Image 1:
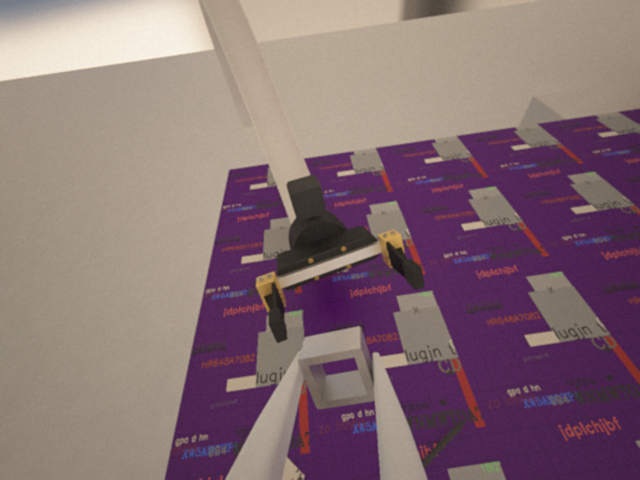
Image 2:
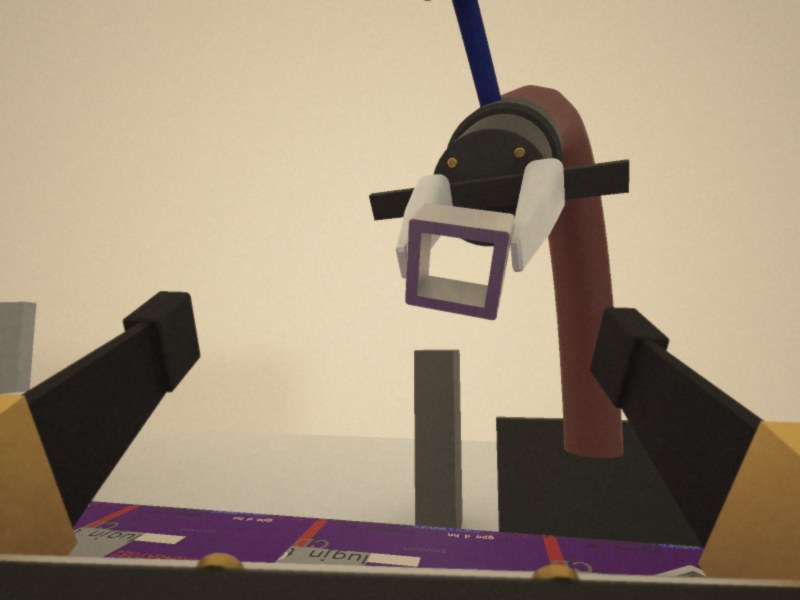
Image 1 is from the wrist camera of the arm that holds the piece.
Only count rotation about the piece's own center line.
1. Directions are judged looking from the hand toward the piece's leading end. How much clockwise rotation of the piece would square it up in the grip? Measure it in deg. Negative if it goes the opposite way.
14

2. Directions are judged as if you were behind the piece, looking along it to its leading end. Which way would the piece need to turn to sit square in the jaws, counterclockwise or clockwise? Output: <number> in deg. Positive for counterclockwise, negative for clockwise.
-14
